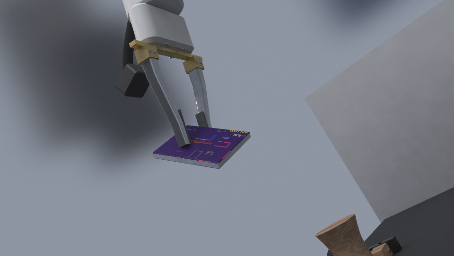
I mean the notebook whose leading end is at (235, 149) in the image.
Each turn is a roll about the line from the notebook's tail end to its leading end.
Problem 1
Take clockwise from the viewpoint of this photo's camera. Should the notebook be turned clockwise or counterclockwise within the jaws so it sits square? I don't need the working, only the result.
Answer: Clockwise

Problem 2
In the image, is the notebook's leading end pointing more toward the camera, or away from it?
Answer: Toward

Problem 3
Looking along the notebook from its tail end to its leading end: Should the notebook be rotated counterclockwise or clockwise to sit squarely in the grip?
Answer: Counterclockwise

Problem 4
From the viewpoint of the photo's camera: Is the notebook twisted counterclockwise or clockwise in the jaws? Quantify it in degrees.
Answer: Counterclockwise, 29 deg

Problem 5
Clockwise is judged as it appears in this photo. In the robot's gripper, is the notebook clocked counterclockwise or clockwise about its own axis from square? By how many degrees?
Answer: Counterclockwise, 29 deg
